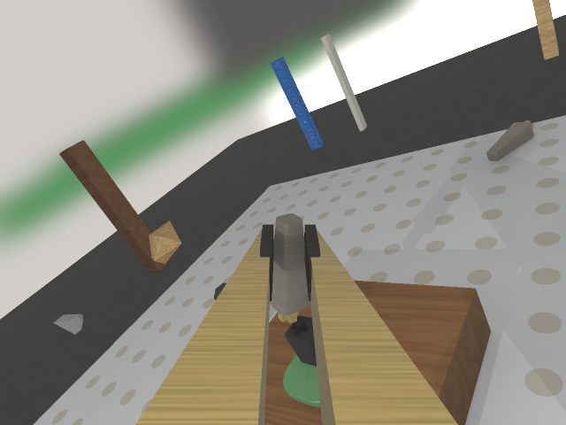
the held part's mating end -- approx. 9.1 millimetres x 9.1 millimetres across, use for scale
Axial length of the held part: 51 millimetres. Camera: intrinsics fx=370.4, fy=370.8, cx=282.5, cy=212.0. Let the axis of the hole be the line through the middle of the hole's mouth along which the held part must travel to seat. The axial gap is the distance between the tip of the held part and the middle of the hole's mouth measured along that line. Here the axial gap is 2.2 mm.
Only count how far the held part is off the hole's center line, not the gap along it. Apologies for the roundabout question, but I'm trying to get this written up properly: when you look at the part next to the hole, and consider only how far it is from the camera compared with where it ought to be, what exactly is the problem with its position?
It's too far from the camera
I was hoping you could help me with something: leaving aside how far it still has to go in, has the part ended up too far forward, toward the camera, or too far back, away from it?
back
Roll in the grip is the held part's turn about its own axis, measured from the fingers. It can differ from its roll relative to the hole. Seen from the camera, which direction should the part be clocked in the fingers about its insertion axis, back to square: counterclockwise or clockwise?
clockwise
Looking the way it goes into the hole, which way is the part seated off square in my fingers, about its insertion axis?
Counterclockwise
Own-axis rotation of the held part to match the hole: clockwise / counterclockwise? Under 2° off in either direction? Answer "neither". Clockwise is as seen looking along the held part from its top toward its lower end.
Counterclockwise
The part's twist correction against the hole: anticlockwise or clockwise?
The twist correction is anticlockwise.
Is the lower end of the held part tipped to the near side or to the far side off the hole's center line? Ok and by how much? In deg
10° to the far side
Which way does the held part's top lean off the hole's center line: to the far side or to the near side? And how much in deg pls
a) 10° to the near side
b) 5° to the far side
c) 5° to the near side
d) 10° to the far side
a
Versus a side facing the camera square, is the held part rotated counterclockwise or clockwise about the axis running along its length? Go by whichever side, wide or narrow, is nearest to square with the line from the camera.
Counterclockwise
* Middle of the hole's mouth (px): (300, 327)
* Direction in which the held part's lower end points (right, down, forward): [0.00, 0.91, 0.41]
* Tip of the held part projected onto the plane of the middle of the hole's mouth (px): (290, 320)
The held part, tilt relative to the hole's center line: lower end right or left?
Left
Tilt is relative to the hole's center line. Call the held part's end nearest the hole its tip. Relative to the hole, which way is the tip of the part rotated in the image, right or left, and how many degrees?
Left, 25 degrees
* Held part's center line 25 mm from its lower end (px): (288, 271)
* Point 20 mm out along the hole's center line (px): (280, 294)
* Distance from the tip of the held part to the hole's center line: 8.7 mm
